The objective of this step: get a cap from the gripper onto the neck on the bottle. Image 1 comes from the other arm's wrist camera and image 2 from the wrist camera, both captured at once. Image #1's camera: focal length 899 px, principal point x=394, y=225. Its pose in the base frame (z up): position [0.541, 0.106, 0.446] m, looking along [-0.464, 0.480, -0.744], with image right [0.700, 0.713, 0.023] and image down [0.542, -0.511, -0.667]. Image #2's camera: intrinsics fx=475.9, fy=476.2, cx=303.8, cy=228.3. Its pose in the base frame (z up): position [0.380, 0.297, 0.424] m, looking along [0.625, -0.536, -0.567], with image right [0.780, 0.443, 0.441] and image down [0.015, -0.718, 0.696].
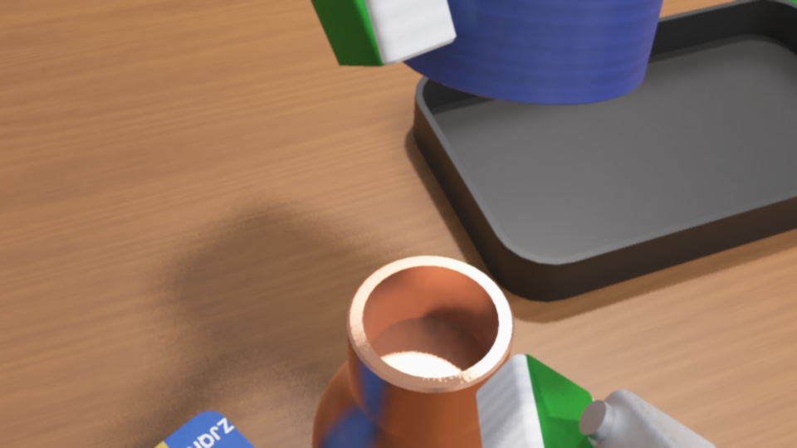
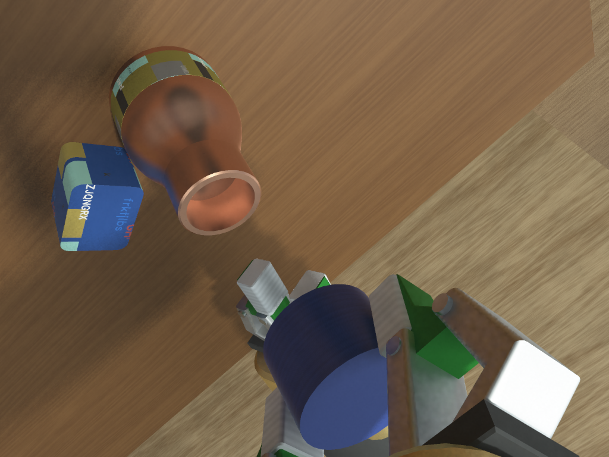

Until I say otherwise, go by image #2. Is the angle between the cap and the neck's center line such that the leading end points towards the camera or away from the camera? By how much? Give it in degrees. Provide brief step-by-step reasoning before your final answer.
If it were straight, the cap would be seen about 67° from end-on
It's seen about 51° from end-on
Its back end leans 67 - 51 = 16° towards the camera, so its leading end points away from the camera
=> away, 16°
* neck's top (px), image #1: x=430, y=318
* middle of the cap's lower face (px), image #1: x=515, y=52
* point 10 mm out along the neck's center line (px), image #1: x=433, y=288
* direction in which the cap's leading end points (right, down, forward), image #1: [-0.09, 0.85, 0.53]
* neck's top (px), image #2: x=221, y=205
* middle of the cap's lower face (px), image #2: x=319, y=333
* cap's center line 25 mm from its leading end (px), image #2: x=359, y=393
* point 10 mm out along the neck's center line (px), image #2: x=230, y=223
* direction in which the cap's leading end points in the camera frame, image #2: [-0.41, -0.49, 0.77]
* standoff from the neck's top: 67.0 mm
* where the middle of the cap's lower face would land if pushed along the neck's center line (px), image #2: x=241, y=193
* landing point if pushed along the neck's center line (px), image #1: x=475, y=317
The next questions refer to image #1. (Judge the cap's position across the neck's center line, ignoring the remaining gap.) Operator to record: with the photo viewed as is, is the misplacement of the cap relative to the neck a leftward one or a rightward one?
Rightward
